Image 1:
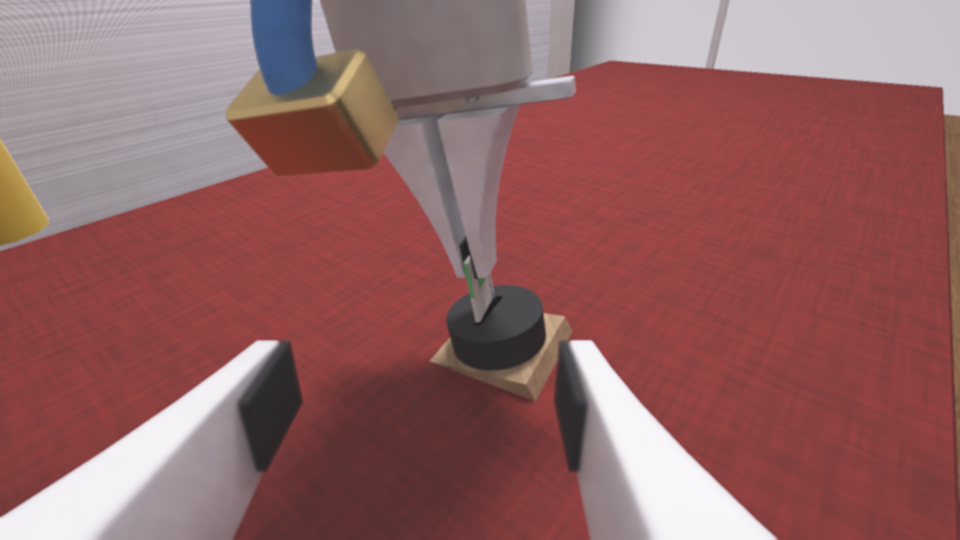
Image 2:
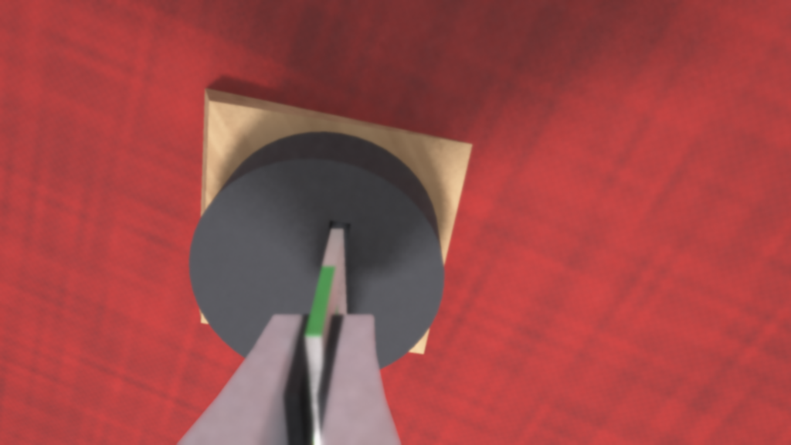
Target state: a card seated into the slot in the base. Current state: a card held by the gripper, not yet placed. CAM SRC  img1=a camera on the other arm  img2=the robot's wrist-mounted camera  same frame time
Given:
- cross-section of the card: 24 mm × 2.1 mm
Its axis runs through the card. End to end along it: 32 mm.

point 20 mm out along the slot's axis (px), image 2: (318, 347)
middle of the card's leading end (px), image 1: (485, 307)
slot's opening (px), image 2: (331, 282)
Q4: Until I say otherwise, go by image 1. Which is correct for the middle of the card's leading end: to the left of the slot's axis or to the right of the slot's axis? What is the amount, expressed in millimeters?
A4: 1.5 mm left
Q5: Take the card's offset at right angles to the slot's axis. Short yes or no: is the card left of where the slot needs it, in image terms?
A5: Yes
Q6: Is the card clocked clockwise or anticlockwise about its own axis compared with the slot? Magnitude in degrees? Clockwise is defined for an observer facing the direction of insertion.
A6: 10° anticlockwise
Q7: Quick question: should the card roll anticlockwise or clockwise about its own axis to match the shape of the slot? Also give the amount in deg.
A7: 10° clockwise
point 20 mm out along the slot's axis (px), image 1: (482, 275)
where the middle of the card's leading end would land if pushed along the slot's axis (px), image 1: (485, 309)
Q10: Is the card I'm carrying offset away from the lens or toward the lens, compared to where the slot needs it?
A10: It's offset away from the lens.
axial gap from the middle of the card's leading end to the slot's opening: 1.1 mm
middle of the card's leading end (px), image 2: (340, 286)
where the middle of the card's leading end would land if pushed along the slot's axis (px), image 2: (340, 283)
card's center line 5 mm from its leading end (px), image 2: (337, 301)
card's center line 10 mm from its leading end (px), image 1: (482, 290)
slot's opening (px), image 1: (489, 309)
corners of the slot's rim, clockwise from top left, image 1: (496, 295), (503, 296), (480, 325), (473, 324)
